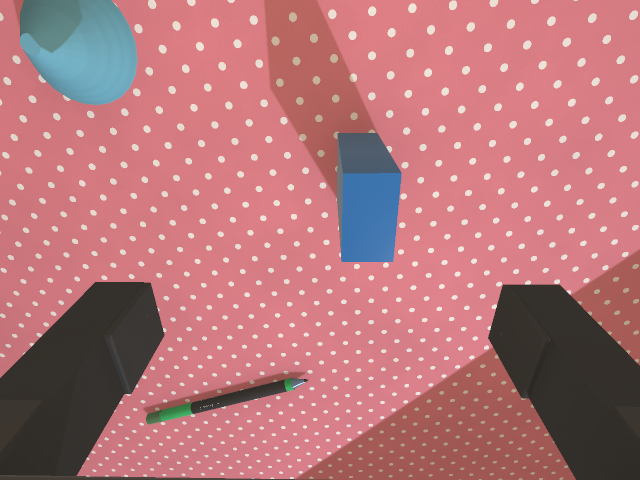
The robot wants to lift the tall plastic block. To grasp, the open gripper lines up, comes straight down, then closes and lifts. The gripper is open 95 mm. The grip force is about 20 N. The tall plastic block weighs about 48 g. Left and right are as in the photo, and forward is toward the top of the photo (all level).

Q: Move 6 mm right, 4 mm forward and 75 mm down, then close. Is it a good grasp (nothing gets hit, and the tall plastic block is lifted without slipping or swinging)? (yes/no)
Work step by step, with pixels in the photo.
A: Open fingertips: [235, 200] and [442, 201]
Their height above the table: 38 mm
Way in: clear.
The fingers overlap it by 31 mm from their tips.
Width at the pads: 23 mm
Once gripped, the pads press on it head-on.
Weight: about 48 g
Center of mass: [361, 188], 5 mm horizontally from the middle of where it's gripped
The pads can hold that.
Answer: yes

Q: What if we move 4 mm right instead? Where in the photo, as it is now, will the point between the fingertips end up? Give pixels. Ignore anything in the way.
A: [340, 310]

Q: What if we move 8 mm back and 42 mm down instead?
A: [325, 257]

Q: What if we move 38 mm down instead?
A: [325, 245]

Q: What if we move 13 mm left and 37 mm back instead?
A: [285, 399]
